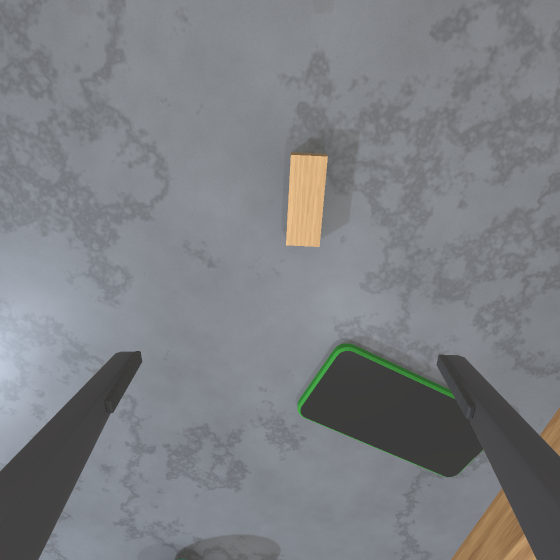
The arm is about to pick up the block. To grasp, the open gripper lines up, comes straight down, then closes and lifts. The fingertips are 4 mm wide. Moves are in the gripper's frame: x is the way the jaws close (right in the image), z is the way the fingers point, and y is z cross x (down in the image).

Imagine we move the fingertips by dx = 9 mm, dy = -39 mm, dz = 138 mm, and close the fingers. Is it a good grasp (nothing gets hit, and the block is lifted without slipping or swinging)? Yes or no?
Yes

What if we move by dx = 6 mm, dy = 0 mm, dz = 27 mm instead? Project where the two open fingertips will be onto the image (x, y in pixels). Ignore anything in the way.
(184, 313) and (429, 315)

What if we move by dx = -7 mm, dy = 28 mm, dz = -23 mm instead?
(103, 485) and (423, 491)

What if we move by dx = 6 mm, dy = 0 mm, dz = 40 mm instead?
(192, 296) and (418, 298)

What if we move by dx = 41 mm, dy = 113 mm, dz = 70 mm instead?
(282, 446) and (435, 449)
